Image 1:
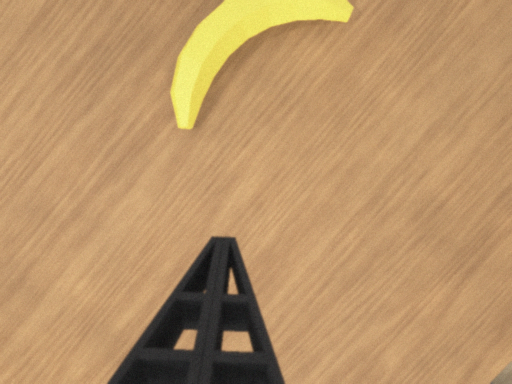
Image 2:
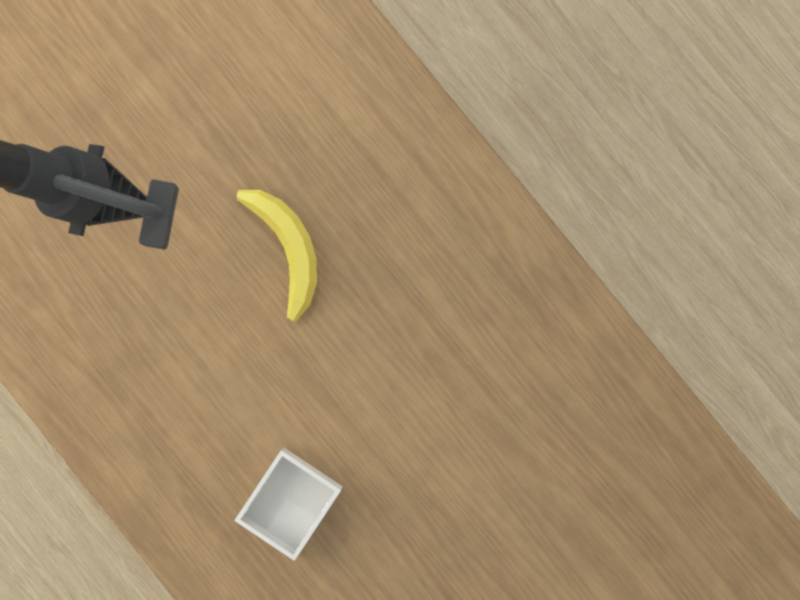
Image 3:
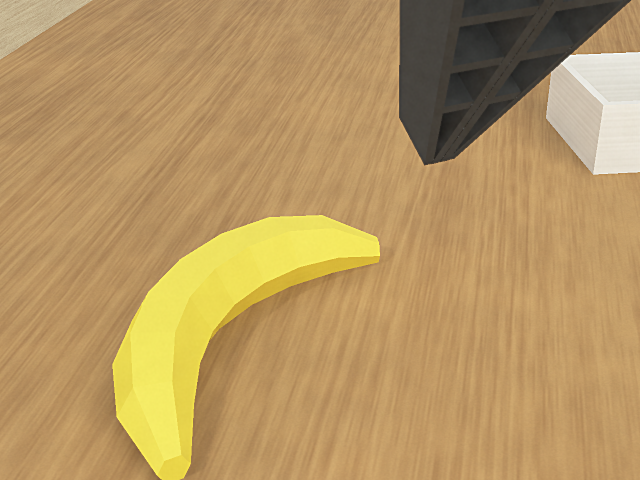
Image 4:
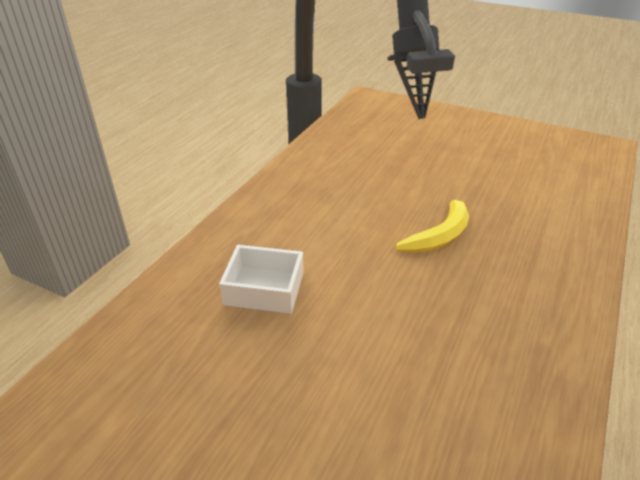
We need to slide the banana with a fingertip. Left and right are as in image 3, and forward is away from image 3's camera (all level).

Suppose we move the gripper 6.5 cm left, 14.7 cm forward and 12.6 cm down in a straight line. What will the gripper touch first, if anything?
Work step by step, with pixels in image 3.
Path of the gripper's tip: (426, 138) to (227, 274)
Height above the table: 13.7 cm to 1.2 cm
After 18.0 cm, a finger hits the banana at (228, 259).
Answer: The banana
